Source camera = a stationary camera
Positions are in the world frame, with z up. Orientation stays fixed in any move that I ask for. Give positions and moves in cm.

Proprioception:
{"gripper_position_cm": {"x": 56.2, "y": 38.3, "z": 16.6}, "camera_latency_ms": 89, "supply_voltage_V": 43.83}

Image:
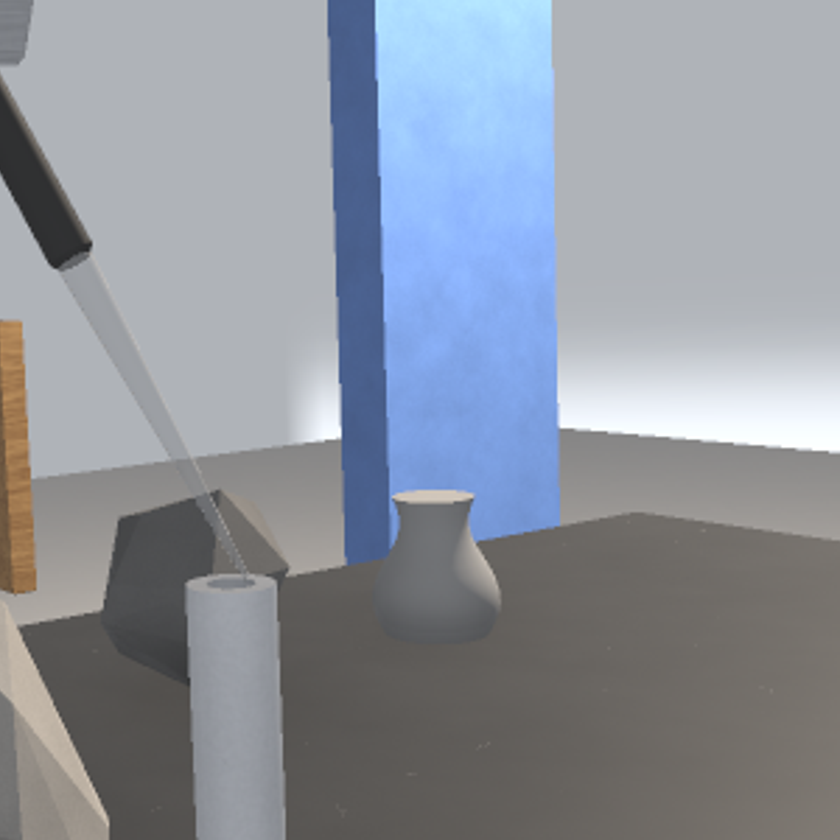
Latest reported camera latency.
89 ms

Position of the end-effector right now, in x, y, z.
{"x": 56.2, "y": 38.3, "z": 16.6}
